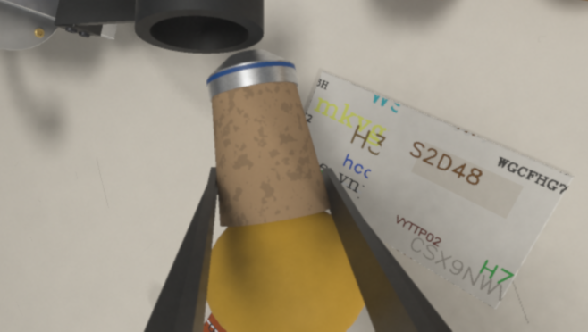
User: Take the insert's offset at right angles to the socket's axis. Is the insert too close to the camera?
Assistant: No.

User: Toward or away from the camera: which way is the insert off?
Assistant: Away from the camera

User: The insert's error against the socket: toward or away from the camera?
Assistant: Away

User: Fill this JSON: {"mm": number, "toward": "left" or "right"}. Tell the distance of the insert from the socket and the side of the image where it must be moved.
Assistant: {"mm": 16.2, "toward": "left"}

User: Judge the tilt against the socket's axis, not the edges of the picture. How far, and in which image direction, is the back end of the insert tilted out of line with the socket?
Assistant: 10° to the right

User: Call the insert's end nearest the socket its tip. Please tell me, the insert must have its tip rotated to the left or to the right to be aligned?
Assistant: To the right.
